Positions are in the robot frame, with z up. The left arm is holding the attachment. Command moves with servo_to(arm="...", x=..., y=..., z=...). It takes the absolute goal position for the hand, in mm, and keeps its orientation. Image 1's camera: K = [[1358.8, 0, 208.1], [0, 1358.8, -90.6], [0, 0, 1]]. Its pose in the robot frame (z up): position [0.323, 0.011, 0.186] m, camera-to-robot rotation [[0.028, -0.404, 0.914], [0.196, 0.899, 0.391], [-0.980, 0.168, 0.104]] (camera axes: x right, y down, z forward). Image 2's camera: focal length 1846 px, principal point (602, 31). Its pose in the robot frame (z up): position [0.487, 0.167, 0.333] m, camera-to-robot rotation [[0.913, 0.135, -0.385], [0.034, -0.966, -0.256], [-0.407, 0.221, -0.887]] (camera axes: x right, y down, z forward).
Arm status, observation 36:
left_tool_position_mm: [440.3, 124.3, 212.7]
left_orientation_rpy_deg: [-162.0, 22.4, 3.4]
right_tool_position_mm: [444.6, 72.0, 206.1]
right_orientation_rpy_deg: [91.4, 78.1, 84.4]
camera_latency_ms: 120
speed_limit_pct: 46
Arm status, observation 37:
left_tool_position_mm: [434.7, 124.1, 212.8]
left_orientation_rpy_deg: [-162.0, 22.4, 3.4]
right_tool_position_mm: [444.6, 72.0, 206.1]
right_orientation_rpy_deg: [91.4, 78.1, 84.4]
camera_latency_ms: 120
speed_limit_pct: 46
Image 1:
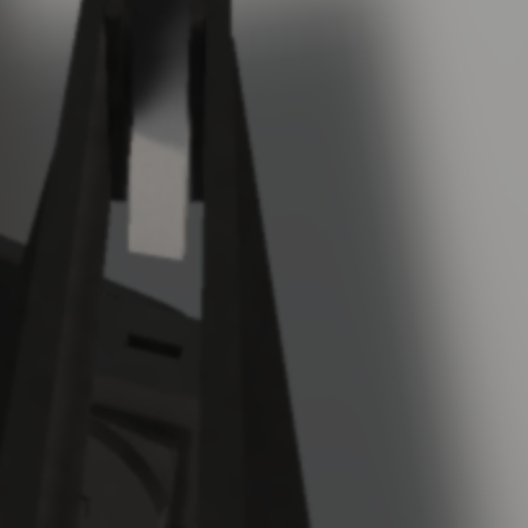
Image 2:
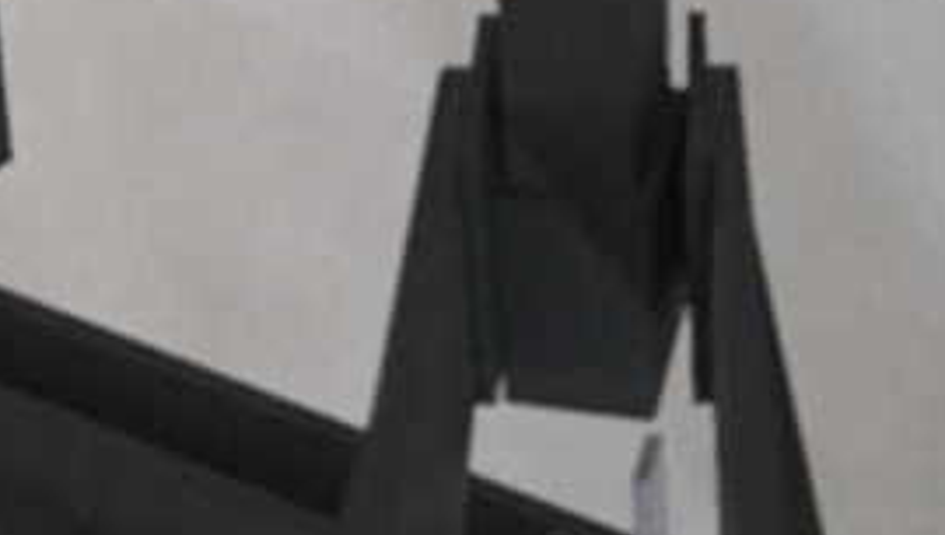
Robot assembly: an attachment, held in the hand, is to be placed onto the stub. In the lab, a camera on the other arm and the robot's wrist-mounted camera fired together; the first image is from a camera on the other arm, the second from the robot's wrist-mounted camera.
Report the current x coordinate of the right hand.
444.6 mm

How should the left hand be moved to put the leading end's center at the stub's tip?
servo_to(arm="left", x=438.1, y=114.5, z=210.6)

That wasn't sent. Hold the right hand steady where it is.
servo_to(arm="right", x=444.6, y=72.0, z=206.1)
